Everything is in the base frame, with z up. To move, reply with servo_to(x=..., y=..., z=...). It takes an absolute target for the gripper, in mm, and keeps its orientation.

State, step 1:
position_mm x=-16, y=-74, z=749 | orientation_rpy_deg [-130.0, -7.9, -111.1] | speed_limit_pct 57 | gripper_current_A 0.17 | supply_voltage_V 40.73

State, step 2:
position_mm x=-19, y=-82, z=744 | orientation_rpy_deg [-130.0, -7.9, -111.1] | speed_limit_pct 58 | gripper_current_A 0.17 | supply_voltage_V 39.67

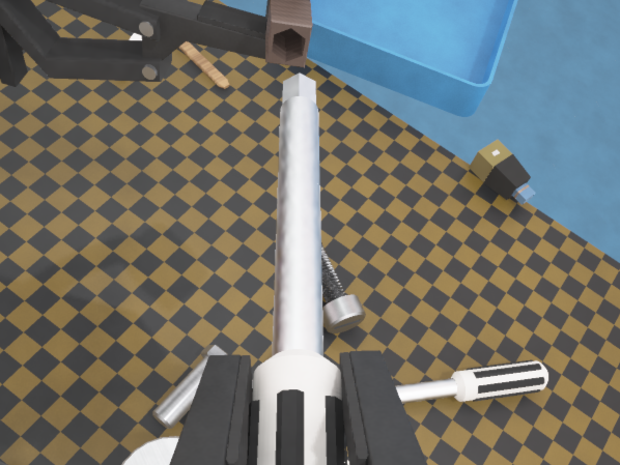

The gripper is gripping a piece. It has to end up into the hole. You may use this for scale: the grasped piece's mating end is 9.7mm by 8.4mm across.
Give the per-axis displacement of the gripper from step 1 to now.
x=-3, y=-8, z=-5
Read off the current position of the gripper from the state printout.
x=-19, y=-82, z=744
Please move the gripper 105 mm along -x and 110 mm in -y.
servo_to(x=-124, y=-192, z=744)
